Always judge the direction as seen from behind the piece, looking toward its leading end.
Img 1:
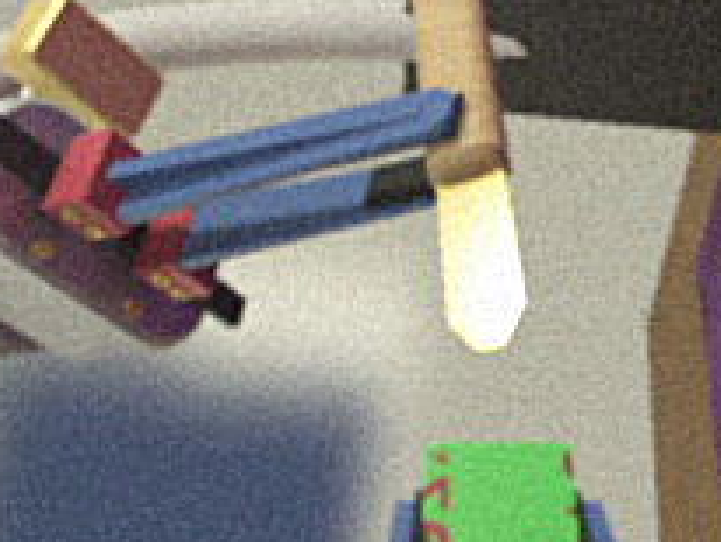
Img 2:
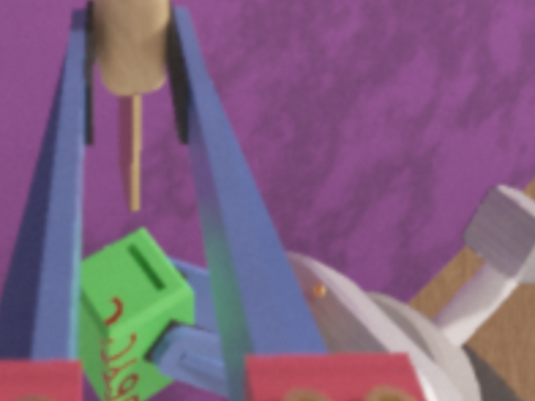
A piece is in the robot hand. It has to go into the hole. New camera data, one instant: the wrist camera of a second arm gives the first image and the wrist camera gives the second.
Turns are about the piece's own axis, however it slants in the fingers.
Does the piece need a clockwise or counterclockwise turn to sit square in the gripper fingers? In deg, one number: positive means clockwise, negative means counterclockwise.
12
